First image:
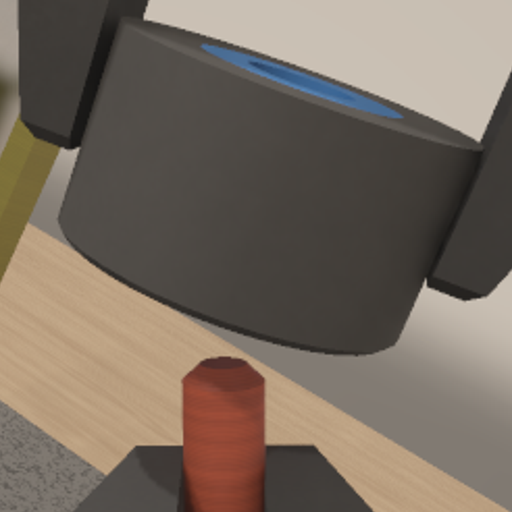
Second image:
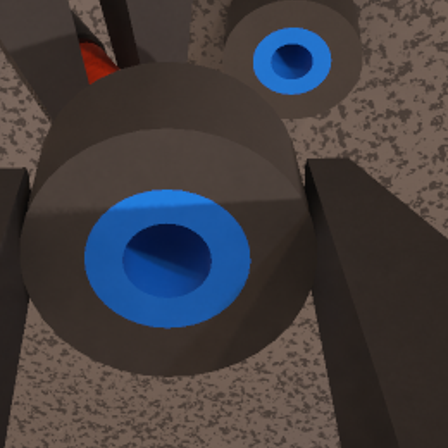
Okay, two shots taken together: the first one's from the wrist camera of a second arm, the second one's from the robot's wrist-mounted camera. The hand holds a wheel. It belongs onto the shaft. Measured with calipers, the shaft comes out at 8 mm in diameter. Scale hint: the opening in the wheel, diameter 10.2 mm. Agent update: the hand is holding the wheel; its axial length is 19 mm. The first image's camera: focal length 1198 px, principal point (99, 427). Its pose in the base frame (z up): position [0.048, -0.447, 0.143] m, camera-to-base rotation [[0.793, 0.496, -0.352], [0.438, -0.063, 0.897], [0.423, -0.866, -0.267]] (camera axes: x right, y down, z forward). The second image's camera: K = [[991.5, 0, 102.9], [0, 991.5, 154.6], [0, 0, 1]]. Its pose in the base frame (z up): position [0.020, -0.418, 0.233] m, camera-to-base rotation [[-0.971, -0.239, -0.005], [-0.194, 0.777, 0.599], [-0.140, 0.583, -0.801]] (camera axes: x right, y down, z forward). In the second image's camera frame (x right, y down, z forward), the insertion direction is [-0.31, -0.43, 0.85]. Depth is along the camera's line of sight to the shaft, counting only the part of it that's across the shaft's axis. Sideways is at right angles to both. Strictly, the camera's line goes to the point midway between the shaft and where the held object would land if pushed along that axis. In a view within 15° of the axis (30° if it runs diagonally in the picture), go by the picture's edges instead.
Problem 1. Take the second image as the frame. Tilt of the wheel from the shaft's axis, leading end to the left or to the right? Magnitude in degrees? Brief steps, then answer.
Leading end at (166, 179)
10 mm back along its center line: (166, 219)
If it were straight, that would be at (196, 215)
The difference has a component of 25.0 px to the left
At about 8.19 px/mm, that's 25.0 / 8.19 = 3.1 mm
Its rear end leans asin(3.1 / 10) = 18° that way, so its leading end points to the right
Answer: 18 degrees right

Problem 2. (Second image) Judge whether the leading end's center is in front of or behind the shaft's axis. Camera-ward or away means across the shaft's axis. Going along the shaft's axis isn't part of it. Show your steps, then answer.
The second image: leading end at (166, 179), shaft at (146, 141)
The first image: leading end at (225, 279), shaft at (223, 362)
Let g be the gap along the axis, d the offset away from the second image's camera, and s the offset to the right in the second image
s ≈ -1.0 mm
In the second image it looks 5.5 mm out along the axis: 0.54 g + 0.84 d + 0.01 s = 5.5
In the first image it looks 7.9 mm out along the axis: 0.97 g + 0.24 d - 0.1 s = 7.9
Solving: g = 7.6 mm, d = 1.7 mm
Answer: behind
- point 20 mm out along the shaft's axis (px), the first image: (220, 148)
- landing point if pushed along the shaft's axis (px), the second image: (146, 154)
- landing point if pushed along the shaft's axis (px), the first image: (226, 357)

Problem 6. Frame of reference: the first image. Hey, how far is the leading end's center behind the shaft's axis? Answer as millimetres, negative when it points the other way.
+1.8
